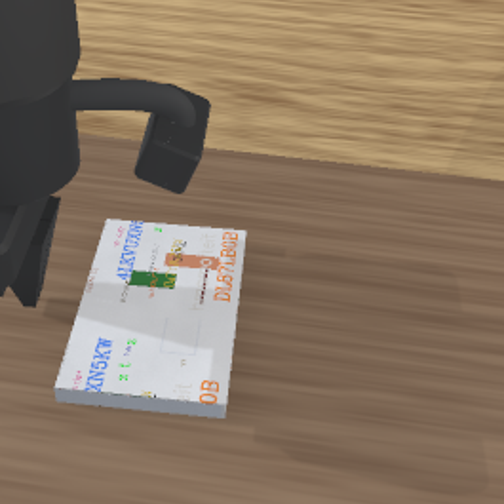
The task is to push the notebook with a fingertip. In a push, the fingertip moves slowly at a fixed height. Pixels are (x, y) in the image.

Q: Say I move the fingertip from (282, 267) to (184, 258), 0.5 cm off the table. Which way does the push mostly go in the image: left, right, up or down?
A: left

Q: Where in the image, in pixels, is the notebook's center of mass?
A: (159, 308)

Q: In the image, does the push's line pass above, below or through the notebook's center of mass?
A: Above it

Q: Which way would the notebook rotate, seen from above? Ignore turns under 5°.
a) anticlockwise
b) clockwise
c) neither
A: a
